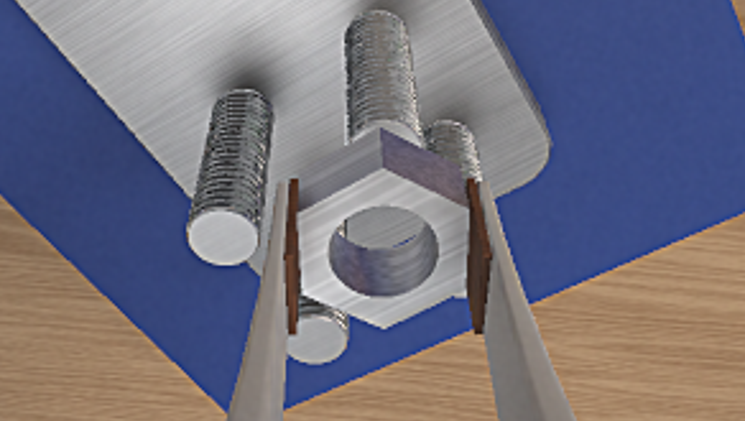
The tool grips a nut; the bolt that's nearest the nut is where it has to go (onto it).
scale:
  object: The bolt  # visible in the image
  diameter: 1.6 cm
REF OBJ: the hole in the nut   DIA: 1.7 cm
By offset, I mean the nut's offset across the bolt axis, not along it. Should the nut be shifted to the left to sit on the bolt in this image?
No

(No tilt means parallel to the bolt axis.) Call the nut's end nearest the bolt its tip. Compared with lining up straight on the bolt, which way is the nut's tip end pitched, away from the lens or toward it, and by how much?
Away from the lens, 5°

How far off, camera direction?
9 mm too close to the camera.

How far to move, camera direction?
9 mm away from the camera.
